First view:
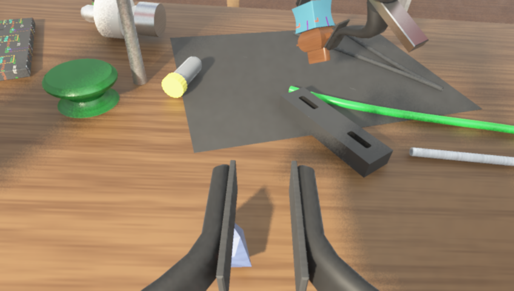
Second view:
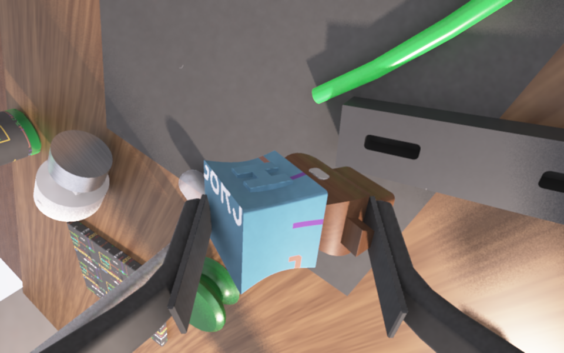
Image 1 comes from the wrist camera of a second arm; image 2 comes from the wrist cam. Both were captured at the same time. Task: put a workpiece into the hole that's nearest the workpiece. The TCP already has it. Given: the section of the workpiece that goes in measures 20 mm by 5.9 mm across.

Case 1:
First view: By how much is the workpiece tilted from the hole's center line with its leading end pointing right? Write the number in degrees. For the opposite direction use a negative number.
20
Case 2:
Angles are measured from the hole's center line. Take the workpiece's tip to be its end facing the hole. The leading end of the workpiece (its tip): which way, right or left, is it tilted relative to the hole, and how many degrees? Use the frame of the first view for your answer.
Right, 20°
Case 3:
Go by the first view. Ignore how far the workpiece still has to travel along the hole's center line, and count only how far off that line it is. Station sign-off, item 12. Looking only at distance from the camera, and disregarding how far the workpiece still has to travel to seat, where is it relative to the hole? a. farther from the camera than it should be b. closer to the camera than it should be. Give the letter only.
a
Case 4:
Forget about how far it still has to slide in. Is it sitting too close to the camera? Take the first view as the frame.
No
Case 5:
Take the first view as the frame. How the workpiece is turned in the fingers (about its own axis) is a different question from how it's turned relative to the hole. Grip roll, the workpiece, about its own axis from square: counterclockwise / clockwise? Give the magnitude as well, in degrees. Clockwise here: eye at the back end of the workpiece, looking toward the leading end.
clockwise, 9°
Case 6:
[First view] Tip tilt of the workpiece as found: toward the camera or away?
As found, the tip is tilted 26° toward the camera.
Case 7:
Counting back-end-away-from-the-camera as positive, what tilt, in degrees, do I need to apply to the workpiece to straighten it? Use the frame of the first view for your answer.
-26 degrees
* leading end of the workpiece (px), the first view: (319, 62)
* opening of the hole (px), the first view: (308, 102)
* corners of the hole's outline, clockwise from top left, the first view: (297, 97), (303, 95), (319, 107), (313, 109)
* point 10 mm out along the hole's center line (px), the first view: (310, 92)
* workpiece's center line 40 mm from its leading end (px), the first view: (311, 8)
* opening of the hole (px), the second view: (391, 146)
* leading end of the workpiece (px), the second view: (367, 187)
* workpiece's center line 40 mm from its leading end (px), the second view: (234, 220)
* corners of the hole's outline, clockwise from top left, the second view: (365, 133), (421, 145), (417, 160), (363, 148)
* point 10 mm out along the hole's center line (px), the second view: (385, 157)
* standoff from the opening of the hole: 37.7 mm
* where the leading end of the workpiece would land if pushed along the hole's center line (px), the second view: (394, 141)
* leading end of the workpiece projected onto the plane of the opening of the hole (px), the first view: (311, 102)
